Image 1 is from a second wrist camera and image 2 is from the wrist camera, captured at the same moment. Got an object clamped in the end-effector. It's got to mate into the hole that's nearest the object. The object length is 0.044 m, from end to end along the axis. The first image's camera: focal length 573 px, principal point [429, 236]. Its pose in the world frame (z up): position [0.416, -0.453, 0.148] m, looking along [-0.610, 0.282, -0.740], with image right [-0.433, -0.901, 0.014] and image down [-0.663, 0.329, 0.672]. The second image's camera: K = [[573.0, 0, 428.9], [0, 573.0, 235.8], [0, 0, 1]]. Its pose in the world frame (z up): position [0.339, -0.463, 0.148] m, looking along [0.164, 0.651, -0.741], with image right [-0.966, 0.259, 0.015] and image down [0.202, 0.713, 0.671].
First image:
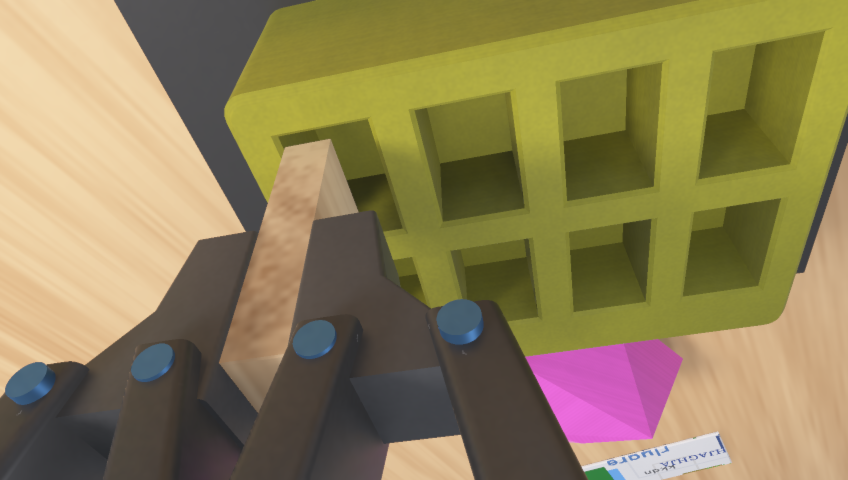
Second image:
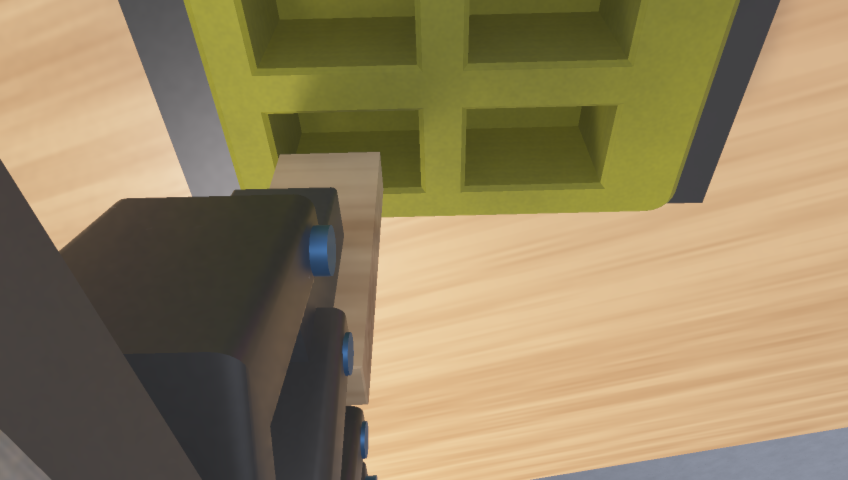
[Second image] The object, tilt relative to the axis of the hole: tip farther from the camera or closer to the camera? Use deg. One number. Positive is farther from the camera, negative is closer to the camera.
0
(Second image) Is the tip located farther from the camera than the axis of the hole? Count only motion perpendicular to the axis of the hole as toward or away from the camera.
Yes
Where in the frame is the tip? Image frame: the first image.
[324, 182]
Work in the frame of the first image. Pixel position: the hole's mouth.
[344, 188]
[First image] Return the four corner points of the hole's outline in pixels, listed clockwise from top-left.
[277, 139], [367, 121], [402, 231], [324, 244]
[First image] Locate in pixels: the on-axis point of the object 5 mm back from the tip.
[320, 199]
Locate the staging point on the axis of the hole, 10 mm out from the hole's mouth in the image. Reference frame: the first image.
[338, 224]
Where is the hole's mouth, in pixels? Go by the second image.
[348, 155]
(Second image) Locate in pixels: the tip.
[333, 171]
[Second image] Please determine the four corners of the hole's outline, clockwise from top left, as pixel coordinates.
[266, 116], [418, 112], [421, 189], [285, 193]
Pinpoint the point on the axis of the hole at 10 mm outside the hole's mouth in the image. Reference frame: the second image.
[342, 190]
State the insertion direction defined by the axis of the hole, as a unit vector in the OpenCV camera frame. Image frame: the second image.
[-0.01, -0.67, 0.74]
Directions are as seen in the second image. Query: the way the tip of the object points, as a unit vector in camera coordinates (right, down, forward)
[-0.02, -0.67, 0.74]
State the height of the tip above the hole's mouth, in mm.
1.0
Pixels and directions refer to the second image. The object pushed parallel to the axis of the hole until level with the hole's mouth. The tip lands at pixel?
[333, 168]
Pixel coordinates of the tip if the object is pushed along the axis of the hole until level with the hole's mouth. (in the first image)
[325, 178]
